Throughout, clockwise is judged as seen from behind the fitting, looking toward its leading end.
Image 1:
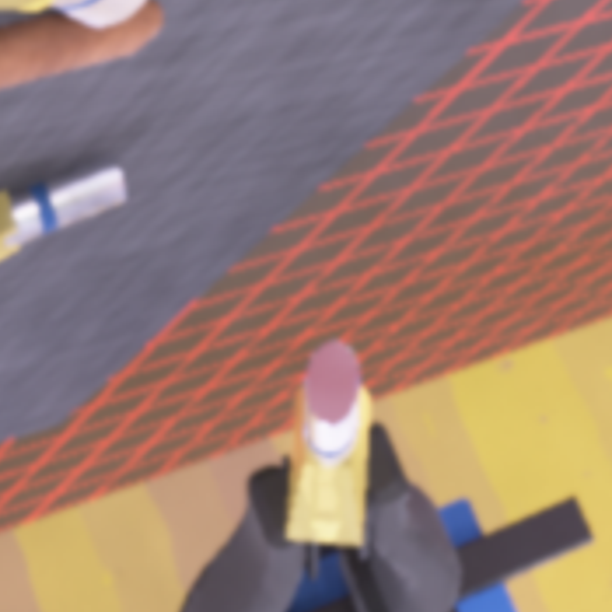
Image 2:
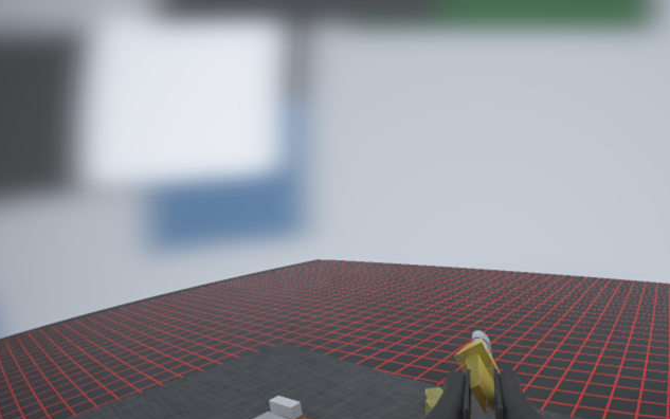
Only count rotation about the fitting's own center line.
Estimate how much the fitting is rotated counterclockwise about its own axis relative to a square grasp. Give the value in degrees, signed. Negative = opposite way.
27
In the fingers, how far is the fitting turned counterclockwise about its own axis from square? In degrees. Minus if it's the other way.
27
